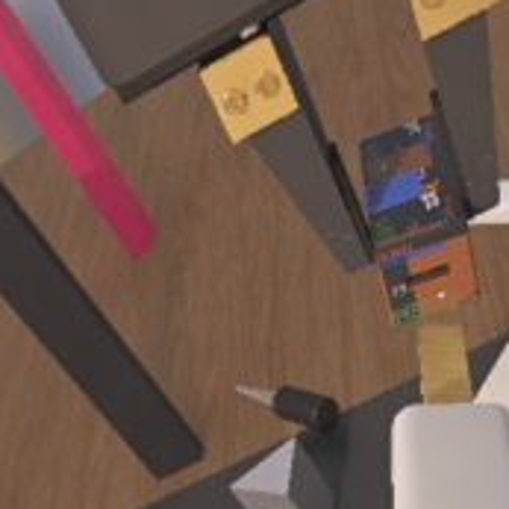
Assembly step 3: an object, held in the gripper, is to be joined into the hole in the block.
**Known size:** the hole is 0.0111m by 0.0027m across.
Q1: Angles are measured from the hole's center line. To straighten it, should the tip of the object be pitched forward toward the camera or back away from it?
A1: The tip should be pitched forward toward the camera.

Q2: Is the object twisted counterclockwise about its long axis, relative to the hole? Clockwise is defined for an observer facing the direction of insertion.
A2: no

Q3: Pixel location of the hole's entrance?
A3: (428, 276)

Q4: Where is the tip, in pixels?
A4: (439, 327)

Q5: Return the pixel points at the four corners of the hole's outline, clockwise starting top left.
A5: (406, 278), (448, 264), (450, 274), (408, 288)

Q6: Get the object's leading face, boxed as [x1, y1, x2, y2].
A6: [418, 324, 459, 329]

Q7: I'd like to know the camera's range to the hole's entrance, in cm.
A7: 27.4 cm

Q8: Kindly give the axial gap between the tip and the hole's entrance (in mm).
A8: 23

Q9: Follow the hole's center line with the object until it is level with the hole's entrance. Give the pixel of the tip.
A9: (429, 283)
